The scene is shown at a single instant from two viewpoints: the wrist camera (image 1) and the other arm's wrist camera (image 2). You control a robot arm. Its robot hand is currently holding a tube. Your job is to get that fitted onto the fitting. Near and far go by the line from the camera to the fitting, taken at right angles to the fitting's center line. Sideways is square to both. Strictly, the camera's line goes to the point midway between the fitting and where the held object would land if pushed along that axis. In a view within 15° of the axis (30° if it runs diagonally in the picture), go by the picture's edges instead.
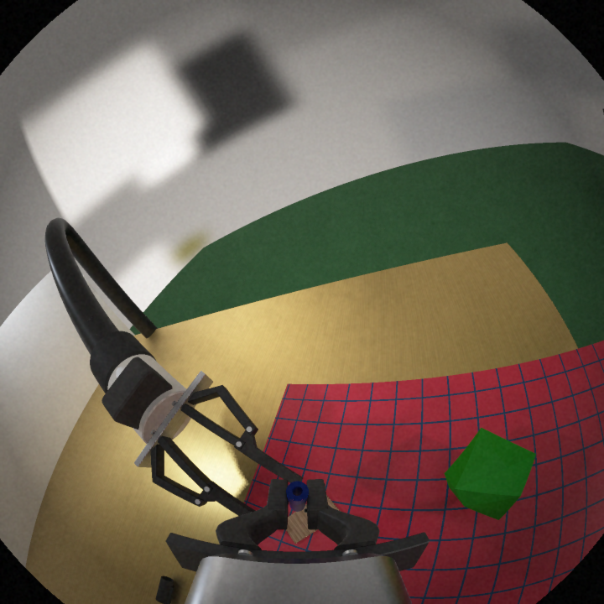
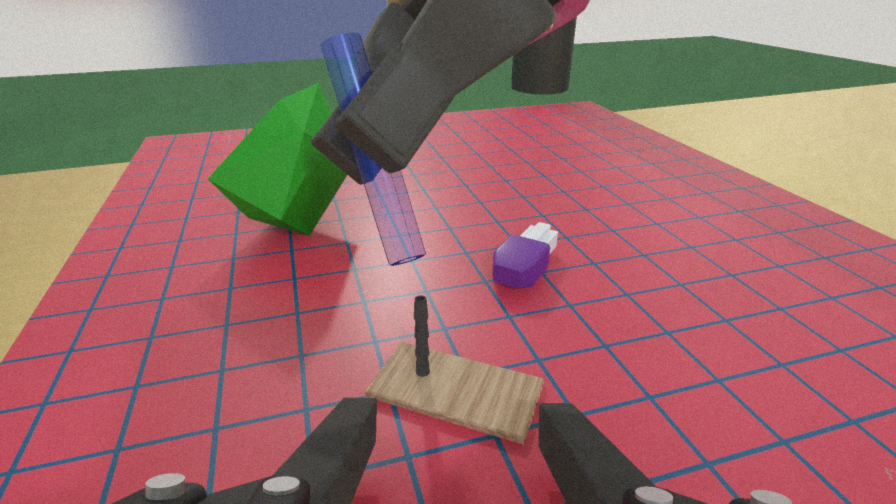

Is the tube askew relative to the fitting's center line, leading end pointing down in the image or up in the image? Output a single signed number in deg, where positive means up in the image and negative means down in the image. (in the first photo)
-6

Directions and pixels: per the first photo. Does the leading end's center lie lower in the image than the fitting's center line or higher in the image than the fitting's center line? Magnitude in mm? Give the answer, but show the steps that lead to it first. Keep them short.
Leading end at (297, 504), fitting at (306, 510)
Gap along the axis ≈ 12.7 mm
Pushed straight on, it lands at (306, 506)
Its miss has a component of 4.3 px up in the image
Scale that way ≈ 1.36 px/mm
Offset = 4.3 / 1.36 = 3.2 mm
So: Higher, 3.2 mm

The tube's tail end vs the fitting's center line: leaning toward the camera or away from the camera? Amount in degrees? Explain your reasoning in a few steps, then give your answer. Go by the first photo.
Leading end at (297, 504)
50 mm back along its center line: (297, 492)
If it were straight, that would be at (248, 494)
The difference has a component of 41.4 px toward the camera
At about 1.88 px/mm, that's 41.4 / 1.88 = 22.0 mm
Its tail end leans asin(22.0 / 50) = 26° that way, so its leading end points away from the camera
So: Toward, 26°
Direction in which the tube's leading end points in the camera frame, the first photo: [-0.01, 0.82, 0.57]
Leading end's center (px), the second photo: (407, 260)
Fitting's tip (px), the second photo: (420, 298)
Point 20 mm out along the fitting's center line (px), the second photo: (418, 230)
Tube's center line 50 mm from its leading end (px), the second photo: (345, 55)
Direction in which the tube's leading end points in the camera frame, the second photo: [0.28, 0.95, 0.13]
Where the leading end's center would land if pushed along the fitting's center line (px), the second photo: (409, 302)

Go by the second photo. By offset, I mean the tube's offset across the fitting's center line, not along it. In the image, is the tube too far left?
Yes

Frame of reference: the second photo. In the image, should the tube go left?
No
